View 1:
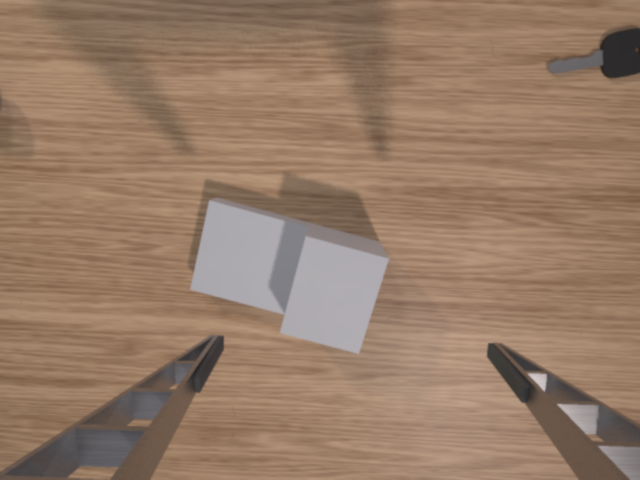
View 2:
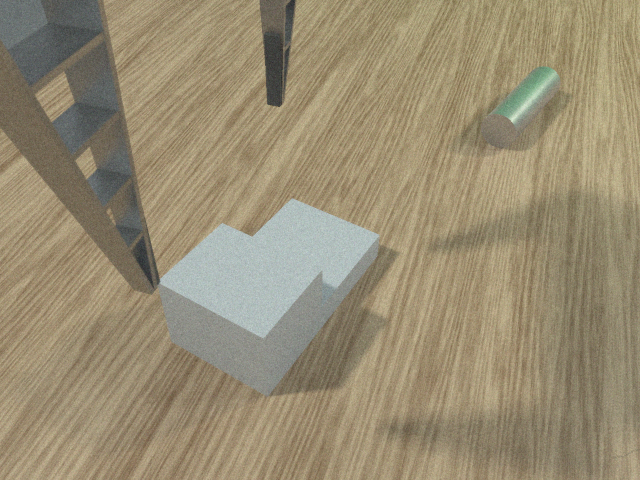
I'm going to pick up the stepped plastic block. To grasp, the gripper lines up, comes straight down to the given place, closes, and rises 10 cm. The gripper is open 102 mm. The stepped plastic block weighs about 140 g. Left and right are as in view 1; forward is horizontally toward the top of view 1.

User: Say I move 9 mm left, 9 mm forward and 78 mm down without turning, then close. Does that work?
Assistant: Yes.

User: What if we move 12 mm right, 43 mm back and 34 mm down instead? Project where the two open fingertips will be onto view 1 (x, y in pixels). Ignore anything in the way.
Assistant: (271, 392) and (480, 398)

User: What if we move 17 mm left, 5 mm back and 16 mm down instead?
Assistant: (194, 335) and (431, 342)

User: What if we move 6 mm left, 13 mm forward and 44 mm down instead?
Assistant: (233, 278) and (443, 283)
